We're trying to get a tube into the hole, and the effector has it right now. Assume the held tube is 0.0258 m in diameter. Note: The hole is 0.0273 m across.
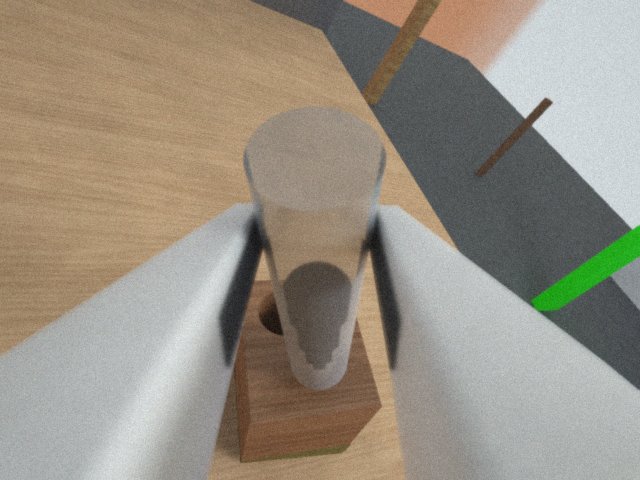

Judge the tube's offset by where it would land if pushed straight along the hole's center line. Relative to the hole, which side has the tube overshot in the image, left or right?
Right
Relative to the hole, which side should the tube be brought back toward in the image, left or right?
Left
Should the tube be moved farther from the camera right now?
Yes
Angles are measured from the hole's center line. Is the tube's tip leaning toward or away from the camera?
It's leaning away from the camera.
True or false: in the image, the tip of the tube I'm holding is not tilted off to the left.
True
